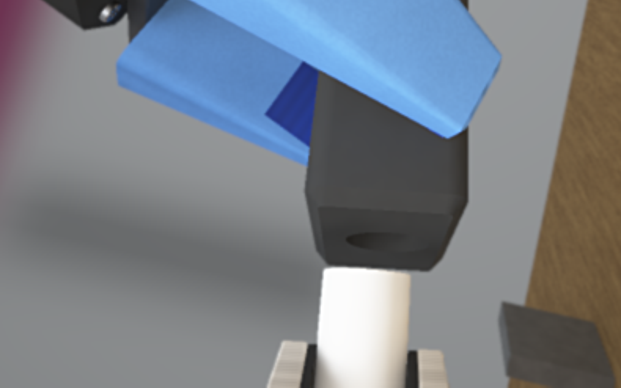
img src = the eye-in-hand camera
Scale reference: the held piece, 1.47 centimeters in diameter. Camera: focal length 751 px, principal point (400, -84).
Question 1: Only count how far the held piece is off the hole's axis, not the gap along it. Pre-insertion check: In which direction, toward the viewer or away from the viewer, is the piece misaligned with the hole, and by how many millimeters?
Toward the viewer, 2.7 mm
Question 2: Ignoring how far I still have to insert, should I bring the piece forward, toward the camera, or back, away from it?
I should bring it back.
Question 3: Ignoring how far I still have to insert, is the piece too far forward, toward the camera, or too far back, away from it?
It's too far forward.
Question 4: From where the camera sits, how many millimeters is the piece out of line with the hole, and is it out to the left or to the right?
3.2 mm, to the left
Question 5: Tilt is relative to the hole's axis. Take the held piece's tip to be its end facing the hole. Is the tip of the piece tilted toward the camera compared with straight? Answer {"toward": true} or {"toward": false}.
{"toward": true}
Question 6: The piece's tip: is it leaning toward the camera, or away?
toward
